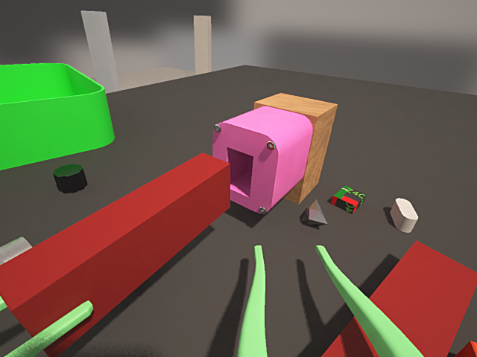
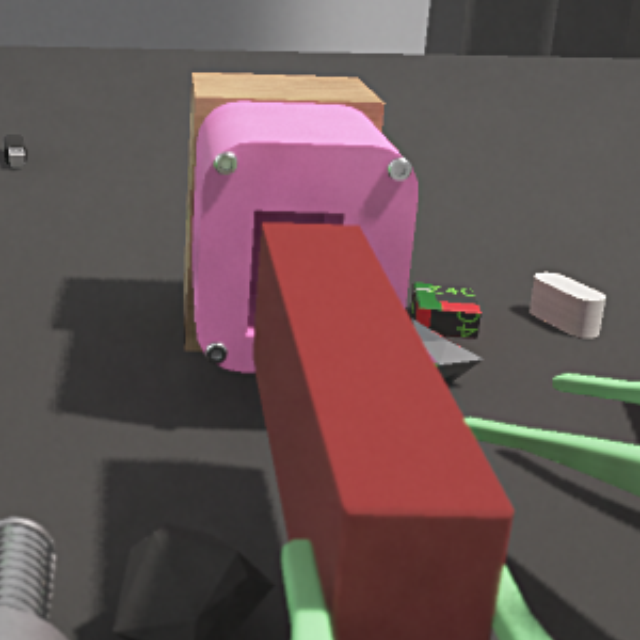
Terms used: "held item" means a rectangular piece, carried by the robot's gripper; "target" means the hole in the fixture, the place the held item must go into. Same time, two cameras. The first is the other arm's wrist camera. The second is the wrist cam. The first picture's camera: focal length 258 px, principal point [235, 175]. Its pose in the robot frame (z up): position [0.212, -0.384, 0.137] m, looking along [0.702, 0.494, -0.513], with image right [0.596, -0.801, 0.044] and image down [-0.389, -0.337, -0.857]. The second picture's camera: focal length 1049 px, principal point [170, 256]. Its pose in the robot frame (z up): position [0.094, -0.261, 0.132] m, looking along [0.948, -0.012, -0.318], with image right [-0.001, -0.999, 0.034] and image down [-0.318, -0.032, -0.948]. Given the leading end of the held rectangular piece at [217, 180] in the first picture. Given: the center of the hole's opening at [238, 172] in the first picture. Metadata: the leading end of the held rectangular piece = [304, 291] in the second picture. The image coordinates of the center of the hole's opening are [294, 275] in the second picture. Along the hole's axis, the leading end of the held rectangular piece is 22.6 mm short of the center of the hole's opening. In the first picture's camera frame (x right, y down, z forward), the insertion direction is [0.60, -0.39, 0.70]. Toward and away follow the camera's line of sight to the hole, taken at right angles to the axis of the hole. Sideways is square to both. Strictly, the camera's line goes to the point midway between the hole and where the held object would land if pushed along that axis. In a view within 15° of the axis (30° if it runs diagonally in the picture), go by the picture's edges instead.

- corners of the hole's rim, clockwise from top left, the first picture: [226, 146], [253, 156], [249, 197], [225, 186]
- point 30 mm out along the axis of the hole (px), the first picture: [210, 191]
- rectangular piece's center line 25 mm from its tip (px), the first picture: [189, 199]
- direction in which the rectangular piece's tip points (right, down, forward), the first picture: [0.58, -0.44, 0.68]
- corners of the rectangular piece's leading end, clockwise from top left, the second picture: [264, 224], [355, 226], [342, 354], [254, 352]
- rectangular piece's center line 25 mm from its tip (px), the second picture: [320, 338]
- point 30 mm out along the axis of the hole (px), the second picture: [309, 321]
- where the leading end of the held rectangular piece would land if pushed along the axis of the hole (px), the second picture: [293, 259]
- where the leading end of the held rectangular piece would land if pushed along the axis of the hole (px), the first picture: [238, 167]
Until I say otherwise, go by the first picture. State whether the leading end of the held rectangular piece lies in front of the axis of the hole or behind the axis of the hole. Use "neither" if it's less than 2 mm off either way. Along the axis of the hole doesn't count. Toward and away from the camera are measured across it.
in front
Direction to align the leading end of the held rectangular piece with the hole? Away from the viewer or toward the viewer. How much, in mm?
2.6 mm away
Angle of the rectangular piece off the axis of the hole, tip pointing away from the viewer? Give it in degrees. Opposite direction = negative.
-1
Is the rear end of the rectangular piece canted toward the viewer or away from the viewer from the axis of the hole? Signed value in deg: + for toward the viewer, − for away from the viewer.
-1
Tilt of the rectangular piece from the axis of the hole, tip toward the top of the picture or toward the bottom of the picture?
up
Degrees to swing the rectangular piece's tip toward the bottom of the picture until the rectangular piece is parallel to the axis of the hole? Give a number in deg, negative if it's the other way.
3
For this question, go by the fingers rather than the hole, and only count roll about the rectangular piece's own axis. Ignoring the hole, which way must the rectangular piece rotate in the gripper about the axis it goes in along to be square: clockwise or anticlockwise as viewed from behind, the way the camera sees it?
anticlockwise
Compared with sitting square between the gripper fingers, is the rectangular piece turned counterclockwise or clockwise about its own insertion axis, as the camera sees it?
Clockwise
